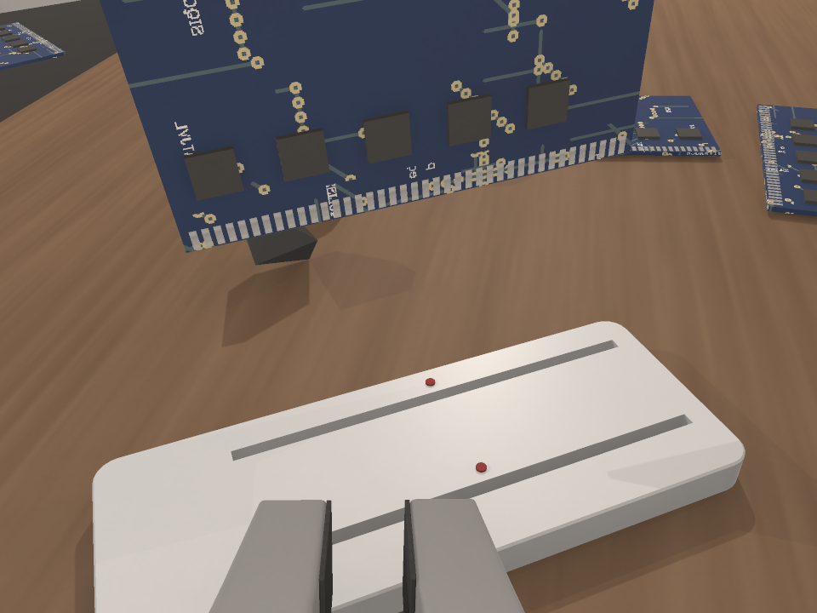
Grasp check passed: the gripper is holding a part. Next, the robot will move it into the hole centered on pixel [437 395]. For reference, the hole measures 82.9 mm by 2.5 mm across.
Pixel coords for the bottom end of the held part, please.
(419, 198)
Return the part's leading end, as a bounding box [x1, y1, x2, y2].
[197, 151, 620, 251]
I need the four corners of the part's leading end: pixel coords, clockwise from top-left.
(197, 245), (616, 151), (620, 155), (197, 251)
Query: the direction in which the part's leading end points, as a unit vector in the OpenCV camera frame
[0.07, 0.74, 0.67]
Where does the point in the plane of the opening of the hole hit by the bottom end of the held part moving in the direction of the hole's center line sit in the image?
(425, 368)
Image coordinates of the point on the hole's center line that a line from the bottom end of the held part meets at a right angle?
(433, 221)
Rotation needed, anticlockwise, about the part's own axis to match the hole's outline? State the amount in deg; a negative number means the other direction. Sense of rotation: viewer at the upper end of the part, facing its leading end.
4
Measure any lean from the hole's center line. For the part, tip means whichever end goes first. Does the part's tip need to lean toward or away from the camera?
It needs to lean toward the camera.
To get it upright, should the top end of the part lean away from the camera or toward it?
away
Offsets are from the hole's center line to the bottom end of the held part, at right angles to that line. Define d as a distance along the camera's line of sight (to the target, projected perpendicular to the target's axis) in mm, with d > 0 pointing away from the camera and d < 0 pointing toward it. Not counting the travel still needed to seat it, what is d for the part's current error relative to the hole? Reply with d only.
8.4
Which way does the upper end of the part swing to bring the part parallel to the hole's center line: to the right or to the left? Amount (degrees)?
1° right
